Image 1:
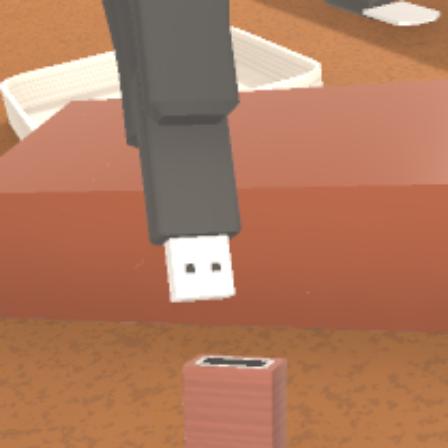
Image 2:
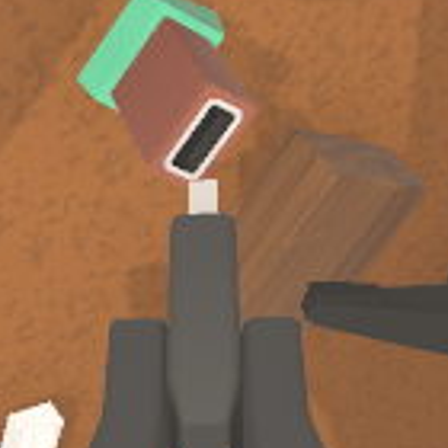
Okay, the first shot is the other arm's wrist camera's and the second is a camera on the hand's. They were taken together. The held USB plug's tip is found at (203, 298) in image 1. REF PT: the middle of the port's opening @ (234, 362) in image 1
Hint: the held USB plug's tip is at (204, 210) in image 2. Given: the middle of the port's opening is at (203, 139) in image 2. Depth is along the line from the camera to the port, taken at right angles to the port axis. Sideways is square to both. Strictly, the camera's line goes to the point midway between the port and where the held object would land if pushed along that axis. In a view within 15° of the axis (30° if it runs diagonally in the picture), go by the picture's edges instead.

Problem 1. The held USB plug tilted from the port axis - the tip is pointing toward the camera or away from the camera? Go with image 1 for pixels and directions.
toward
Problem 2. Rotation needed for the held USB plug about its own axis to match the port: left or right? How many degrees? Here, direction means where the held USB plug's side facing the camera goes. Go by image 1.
38° left
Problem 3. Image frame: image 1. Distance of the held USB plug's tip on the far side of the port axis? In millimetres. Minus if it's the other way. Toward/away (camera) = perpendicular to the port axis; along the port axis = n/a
2.2
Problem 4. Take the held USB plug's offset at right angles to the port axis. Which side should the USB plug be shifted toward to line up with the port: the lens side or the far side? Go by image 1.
the lens side
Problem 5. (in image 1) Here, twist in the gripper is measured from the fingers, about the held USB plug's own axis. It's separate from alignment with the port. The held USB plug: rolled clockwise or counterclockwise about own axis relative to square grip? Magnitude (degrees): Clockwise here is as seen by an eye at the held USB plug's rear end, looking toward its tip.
1° counterclockwise
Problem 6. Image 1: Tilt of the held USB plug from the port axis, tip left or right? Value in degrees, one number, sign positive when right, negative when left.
6
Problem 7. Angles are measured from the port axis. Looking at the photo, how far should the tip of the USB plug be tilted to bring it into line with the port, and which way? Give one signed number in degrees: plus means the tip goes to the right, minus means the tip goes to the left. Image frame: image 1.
-6°
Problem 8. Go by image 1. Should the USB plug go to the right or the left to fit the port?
It should go to the right.
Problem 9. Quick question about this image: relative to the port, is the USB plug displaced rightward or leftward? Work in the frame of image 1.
It's displaced leftward.
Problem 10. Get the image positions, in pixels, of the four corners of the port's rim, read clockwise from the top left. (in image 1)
(199, 363), (208, 357), (269, 361), (261, 367)
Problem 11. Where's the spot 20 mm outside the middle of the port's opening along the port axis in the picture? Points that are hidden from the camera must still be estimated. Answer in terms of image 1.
(232, 260)
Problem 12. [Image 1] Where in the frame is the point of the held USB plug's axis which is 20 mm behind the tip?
(191, 199)
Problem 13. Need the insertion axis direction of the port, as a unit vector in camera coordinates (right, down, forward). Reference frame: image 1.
[0.03, 0.98, 0.20]
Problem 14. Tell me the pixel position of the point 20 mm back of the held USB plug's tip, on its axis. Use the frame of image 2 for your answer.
(204, 292)
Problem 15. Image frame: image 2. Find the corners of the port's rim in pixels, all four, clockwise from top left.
(213, 103), (237, 115), (193, 175), (169, 163)
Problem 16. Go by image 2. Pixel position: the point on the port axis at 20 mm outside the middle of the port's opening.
(243, 206)
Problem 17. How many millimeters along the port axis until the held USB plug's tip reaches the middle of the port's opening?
12.4 mm
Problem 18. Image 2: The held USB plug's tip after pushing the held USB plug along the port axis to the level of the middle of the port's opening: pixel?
(181, 168)
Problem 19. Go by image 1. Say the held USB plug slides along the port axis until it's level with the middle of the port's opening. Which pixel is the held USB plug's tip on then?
(204, 360)
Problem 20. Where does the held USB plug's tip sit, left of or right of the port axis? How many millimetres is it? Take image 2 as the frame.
5.5 mm left
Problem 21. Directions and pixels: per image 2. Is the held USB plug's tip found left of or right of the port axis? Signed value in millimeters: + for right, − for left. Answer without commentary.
-5.5
